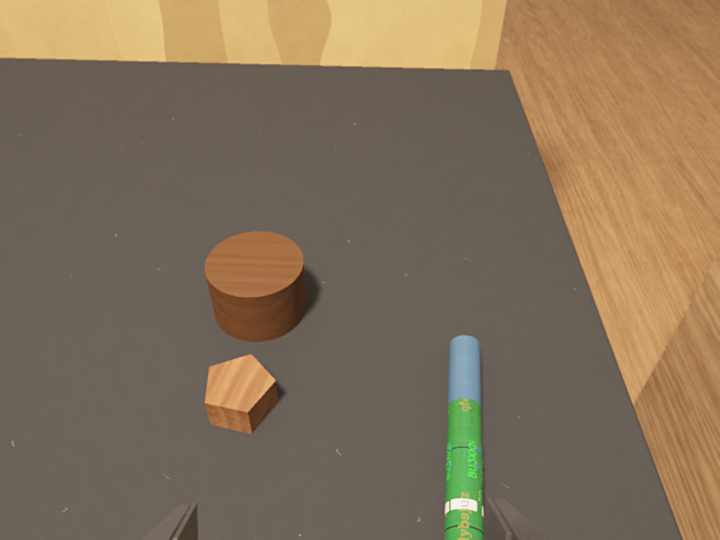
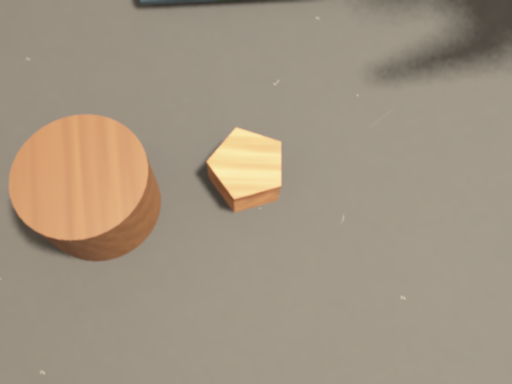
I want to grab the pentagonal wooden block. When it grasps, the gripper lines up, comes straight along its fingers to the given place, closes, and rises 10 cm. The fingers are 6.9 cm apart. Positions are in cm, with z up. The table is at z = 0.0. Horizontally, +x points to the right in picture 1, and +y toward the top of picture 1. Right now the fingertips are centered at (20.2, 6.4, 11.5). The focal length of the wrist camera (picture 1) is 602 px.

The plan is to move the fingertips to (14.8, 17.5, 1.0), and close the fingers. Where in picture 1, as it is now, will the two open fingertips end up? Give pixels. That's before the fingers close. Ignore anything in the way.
(167, 393) and (308, 391)

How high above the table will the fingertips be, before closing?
1.0 cm

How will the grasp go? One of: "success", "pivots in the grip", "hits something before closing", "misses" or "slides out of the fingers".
success

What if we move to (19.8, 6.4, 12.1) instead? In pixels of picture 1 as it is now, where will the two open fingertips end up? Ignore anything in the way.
(174, 509) and (471, 504)

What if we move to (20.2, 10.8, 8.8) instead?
(238, 423) and (452, 420)

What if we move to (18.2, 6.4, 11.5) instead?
(112, 520) and (402, 515)

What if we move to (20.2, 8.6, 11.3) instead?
(215, 446) and (472, 442)

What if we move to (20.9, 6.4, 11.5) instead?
(227, 522) and (514, 517)

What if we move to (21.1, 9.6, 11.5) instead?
(253, 408) and (502, 405)
